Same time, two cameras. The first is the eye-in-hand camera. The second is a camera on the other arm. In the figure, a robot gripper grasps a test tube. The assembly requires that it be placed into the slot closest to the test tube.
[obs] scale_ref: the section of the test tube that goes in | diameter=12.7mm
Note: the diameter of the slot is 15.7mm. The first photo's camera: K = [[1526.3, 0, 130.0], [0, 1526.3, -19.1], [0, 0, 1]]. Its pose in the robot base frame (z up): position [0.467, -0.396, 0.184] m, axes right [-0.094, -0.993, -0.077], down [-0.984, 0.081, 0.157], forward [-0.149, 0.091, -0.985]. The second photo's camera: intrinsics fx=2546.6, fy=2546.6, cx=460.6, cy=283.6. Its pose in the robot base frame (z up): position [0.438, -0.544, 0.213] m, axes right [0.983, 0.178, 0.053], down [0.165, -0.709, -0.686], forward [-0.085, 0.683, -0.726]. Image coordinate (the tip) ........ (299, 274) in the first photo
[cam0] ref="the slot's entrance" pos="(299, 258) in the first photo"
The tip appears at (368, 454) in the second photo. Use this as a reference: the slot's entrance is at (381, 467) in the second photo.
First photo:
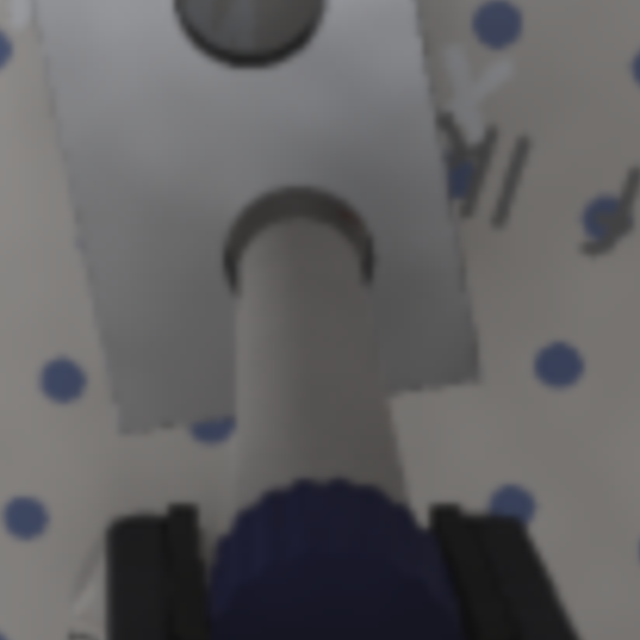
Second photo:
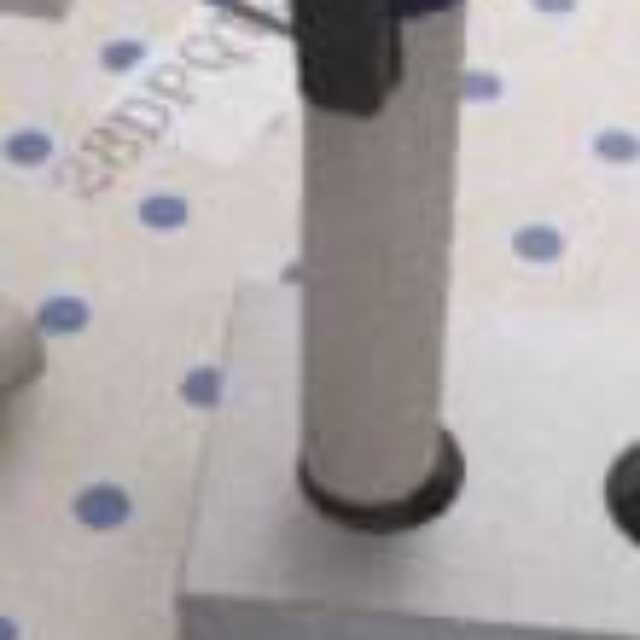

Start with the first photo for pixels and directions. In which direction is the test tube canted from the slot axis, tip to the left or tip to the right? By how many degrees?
0°
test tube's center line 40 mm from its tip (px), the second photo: (380, 137)
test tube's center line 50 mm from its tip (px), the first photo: (321, 518)
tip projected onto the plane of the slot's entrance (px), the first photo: (299, 269)
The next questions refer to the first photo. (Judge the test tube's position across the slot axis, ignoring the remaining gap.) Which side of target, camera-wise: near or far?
Far.
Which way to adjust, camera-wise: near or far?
Near.
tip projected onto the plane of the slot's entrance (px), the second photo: (368, 464)
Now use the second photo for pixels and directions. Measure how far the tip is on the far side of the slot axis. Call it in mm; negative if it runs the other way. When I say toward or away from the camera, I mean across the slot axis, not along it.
0.2
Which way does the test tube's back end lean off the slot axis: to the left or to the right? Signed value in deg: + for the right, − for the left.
0
